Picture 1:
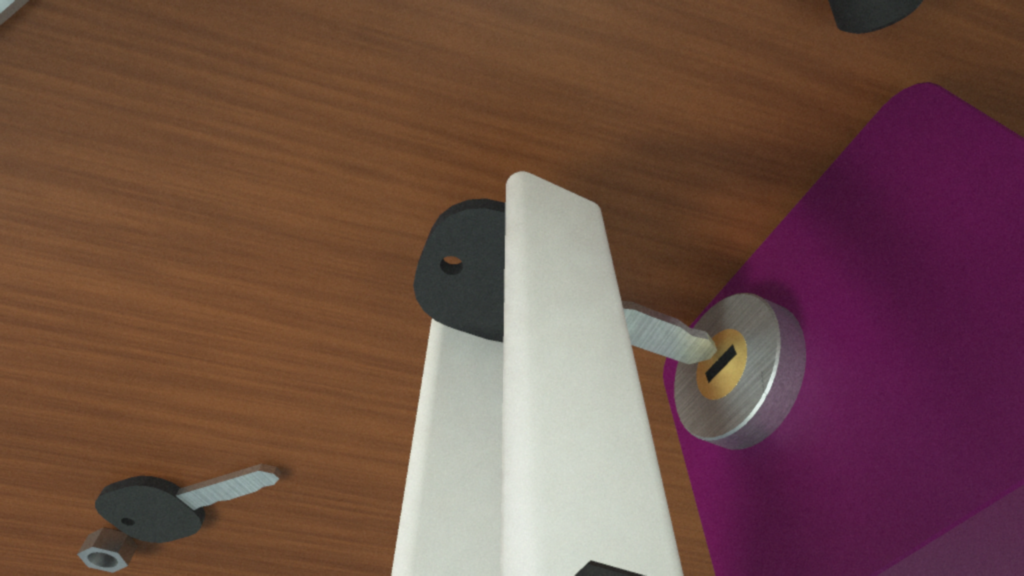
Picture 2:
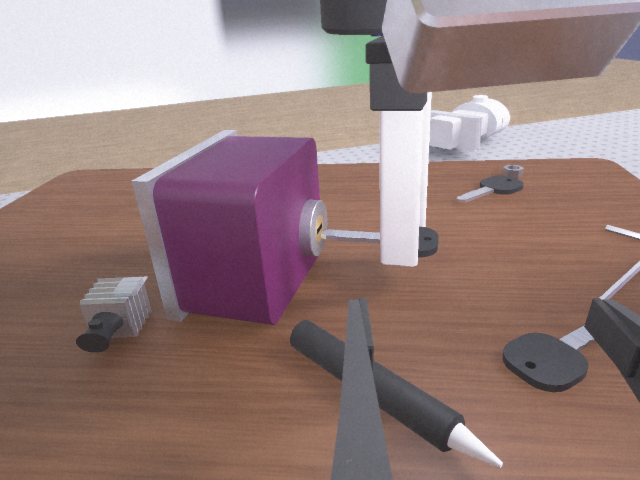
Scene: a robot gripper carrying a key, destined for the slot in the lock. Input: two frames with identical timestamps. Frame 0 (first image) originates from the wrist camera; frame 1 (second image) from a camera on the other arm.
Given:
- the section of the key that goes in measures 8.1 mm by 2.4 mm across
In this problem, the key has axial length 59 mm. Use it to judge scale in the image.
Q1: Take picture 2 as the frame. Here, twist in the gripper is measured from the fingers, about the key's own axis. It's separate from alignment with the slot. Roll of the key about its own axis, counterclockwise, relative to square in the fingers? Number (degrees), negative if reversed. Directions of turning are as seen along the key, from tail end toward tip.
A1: 0
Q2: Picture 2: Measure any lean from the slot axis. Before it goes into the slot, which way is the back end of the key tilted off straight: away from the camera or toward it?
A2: The back end is tilted 4° away from the camera.
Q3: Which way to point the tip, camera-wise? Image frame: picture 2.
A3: Away from the camera.
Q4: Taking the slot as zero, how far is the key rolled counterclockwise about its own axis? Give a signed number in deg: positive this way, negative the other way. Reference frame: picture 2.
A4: 0
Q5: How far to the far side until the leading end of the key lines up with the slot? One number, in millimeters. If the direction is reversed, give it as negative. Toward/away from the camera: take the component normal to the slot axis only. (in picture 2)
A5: -2
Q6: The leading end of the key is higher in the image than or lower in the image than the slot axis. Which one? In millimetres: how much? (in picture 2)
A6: Lower, 3 mm
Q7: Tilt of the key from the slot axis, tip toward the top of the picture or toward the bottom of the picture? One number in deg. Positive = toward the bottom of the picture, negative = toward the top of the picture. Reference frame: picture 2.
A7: 1
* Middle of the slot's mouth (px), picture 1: [720, 363]
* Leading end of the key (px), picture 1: [712, 350]
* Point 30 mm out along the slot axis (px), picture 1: [584, 309]
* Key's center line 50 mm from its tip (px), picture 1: [471, 266]
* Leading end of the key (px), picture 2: [321, 234]
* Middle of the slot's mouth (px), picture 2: [319, 228]
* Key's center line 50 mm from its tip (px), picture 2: [419, 241]
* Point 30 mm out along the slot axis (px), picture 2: [376, 233]
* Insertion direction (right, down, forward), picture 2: [-0.95, -0.08, 0.29]
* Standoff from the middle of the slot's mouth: 1 mm
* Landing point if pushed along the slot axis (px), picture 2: [319, 234]
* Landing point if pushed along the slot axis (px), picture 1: [715, 352]
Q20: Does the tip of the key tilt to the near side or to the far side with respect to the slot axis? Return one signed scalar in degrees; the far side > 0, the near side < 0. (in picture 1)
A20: -3
